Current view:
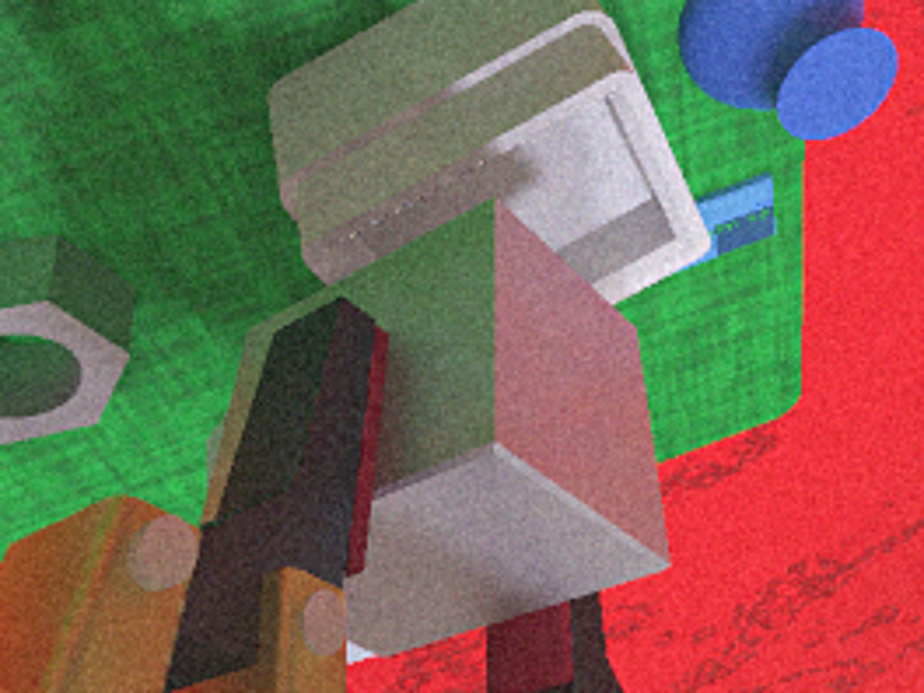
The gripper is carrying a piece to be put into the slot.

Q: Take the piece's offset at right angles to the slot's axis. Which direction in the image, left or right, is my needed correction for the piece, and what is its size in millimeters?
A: Right, 14.2 mm
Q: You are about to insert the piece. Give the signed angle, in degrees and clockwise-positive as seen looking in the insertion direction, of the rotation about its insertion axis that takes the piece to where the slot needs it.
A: +13°
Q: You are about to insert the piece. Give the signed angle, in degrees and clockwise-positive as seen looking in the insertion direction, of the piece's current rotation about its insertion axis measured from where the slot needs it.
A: -13°
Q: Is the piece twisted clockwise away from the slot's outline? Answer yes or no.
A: No
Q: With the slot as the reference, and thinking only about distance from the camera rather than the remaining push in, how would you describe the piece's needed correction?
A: Further from the camera
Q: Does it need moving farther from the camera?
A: Yes.
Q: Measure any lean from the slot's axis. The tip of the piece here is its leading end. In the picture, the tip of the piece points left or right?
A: right
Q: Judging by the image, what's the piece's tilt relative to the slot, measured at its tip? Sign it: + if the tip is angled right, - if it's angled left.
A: 16°
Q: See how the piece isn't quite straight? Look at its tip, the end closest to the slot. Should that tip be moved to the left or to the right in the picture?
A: Left
